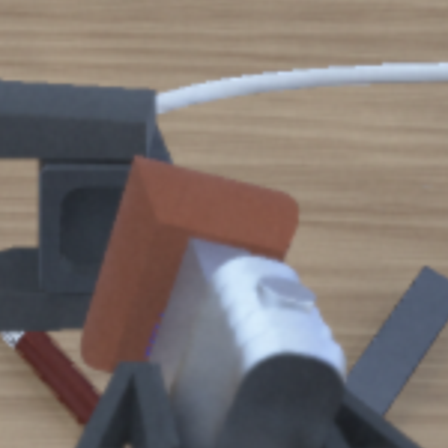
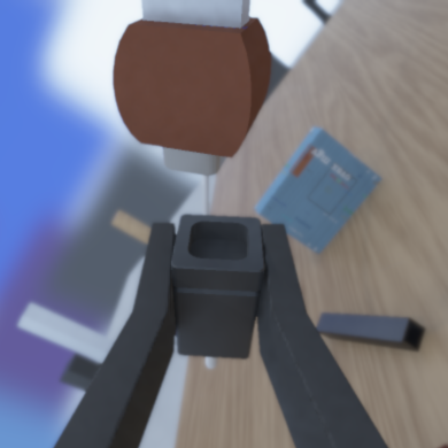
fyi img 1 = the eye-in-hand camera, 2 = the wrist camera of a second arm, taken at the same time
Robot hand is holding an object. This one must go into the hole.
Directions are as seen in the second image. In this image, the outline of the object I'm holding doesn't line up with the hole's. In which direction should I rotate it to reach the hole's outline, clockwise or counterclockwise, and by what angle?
Counterclockwise, 14°.

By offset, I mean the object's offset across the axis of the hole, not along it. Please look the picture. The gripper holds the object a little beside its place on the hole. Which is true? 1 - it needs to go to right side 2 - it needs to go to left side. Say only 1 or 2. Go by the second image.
1

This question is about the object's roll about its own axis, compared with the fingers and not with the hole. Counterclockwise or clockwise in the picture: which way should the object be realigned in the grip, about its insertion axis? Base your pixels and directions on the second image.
counterclockwise

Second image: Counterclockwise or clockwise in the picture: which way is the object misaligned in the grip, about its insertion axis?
clockwise

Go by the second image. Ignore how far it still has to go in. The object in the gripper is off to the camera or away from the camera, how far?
Away from the camera, 8.2 mm.
